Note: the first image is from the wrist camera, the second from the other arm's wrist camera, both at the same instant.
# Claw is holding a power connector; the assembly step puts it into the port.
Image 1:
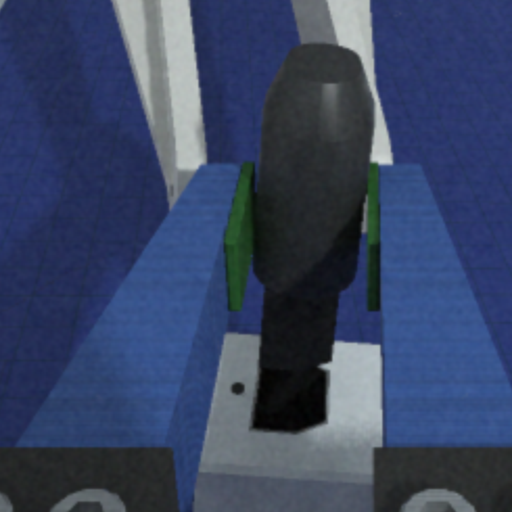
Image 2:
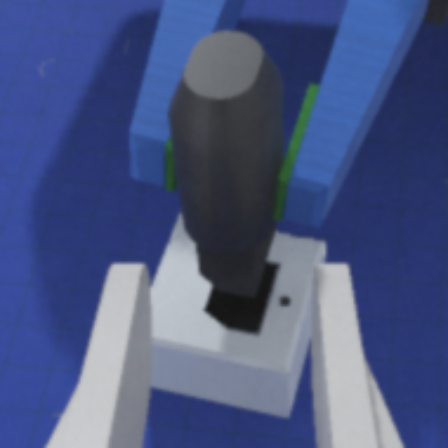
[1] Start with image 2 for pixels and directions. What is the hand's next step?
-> It's lined up and straight, so guide it straight in.
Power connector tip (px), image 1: (297, 336)
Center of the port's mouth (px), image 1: (291, 393)
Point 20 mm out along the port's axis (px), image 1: (302, 279)
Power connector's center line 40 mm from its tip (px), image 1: (322, 77)
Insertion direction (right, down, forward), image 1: [-0.11, 0.92, 0.38]
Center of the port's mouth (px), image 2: (239, 292)
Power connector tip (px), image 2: (237, 256)
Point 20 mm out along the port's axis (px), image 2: (234, 220)
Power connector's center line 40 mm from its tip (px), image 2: (224, 75)
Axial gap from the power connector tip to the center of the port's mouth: 10.4 mm
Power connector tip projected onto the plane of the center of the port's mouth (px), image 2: (239, 292)
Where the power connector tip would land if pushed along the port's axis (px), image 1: (292, 393)
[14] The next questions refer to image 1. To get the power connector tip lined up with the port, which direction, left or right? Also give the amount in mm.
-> 0.0 mm
